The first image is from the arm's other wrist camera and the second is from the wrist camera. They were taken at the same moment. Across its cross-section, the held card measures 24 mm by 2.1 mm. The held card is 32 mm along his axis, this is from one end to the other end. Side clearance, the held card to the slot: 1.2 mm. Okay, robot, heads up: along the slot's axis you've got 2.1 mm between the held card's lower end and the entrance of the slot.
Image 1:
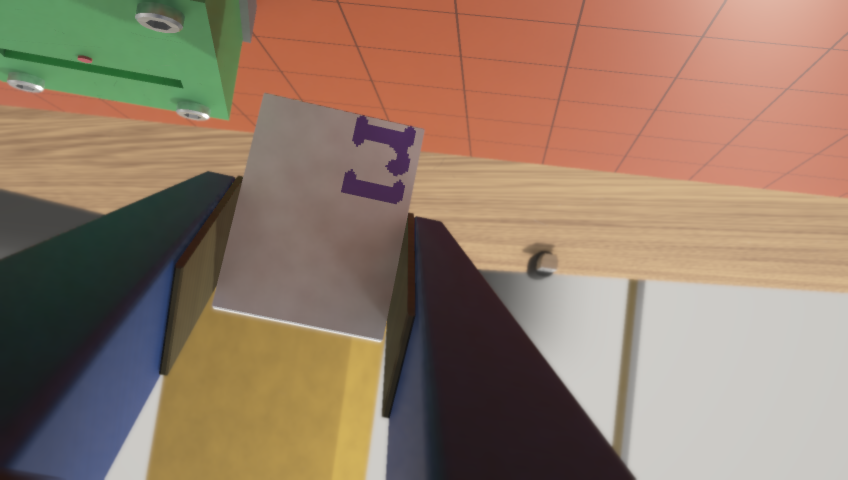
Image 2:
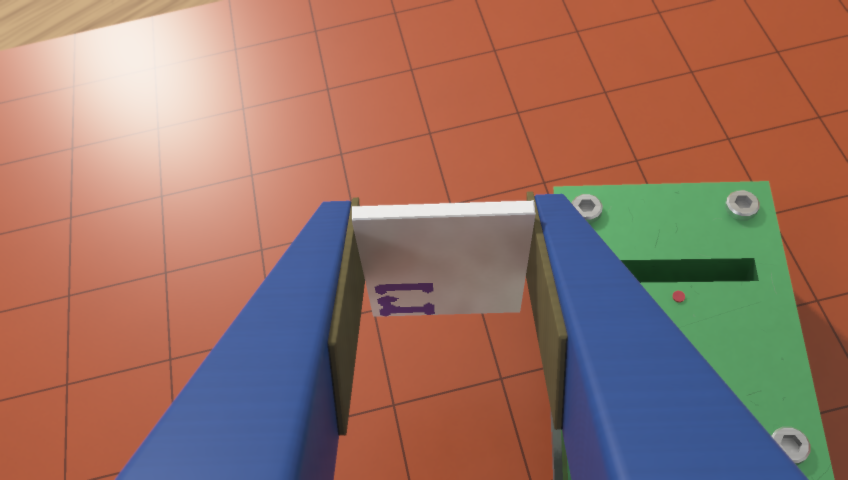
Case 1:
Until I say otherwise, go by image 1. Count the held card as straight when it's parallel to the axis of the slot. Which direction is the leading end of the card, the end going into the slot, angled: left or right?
right
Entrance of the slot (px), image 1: [92, 68]
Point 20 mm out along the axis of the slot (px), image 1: [67, 198]
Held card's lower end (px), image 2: [446, 309]
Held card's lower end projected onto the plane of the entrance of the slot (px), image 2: [447, 314]
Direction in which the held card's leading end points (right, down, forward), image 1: [0.18, -0.96, 0.21]
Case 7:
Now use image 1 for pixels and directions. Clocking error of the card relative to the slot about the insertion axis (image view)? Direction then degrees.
CCW 3 deg
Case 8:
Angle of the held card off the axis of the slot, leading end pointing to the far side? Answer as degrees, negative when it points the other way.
4
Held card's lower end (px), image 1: [345, 112]
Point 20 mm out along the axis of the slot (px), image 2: [694, 201]
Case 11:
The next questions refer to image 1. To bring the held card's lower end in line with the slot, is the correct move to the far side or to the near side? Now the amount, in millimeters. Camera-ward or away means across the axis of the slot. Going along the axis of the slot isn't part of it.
11.8 mm to the far side
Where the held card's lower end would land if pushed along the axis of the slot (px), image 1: [347, 99]
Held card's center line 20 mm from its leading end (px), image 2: [444, 252]
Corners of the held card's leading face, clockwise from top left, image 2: [373, 305], [519, 301], [519, 312], [373, 317]
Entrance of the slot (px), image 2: [674, 270]
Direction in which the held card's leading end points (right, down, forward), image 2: [0.03, 0.48, 0.88]
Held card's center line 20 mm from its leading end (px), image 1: [316, 242]
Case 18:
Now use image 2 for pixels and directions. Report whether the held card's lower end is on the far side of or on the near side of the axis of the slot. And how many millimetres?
11.7 mm to the near side
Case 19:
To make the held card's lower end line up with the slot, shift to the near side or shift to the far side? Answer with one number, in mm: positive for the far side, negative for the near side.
11.7
